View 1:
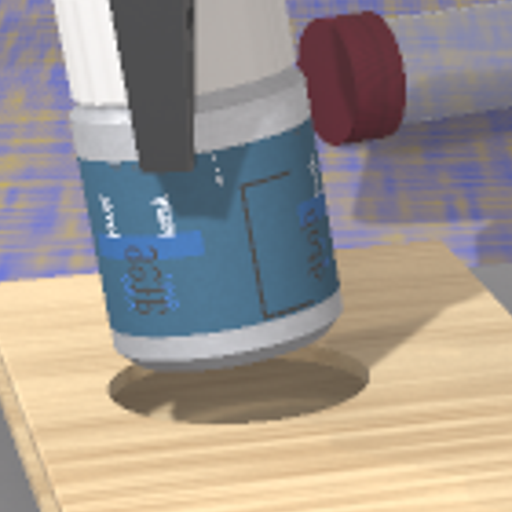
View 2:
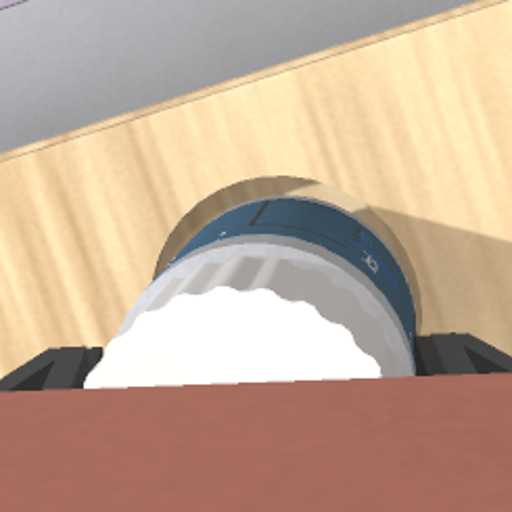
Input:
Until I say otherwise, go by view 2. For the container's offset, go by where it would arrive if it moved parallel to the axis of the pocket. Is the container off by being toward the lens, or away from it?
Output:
Toward the lens, 1.3 mm.
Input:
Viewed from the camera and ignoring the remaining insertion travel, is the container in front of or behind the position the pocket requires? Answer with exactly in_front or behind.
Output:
in_front
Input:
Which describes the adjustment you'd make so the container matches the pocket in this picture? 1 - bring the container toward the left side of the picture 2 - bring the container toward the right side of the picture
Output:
1
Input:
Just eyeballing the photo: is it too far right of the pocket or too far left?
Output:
It's too far right.
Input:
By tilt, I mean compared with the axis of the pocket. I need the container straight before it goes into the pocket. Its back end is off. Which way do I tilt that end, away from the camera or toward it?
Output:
Away from the camera.
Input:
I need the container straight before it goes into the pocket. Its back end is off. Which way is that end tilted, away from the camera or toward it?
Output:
Toward the camera.
